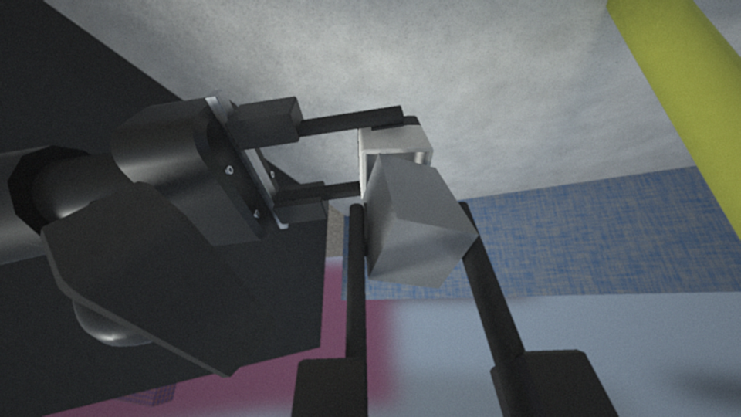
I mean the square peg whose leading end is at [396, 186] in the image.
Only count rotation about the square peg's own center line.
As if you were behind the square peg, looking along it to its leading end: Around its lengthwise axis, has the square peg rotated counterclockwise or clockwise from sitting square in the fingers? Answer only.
clockwise
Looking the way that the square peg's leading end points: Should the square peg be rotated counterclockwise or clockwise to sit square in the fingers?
counterclockwise
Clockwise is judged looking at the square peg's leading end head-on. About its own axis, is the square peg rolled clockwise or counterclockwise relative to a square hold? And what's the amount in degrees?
counterclockwise, 17°
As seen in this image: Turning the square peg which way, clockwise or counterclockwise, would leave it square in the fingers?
counterclockwise
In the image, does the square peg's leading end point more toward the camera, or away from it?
away
